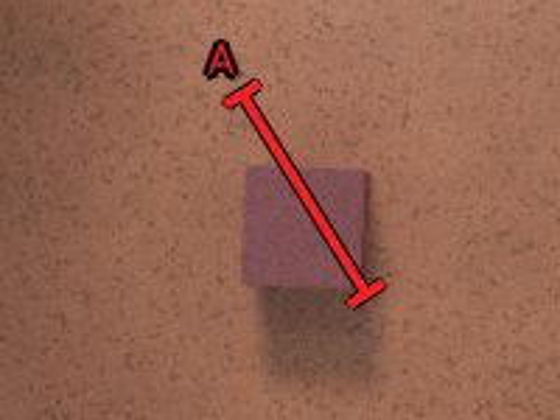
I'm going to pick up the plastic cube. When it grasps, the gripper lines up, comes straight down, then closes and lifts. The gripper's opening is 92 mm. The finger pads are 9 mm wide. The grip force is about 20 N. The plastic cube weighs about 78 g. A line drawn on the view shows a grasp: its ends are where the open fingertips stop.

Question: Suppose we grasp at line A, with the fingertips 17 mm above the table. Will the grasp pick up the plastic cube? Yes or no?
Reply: Yes
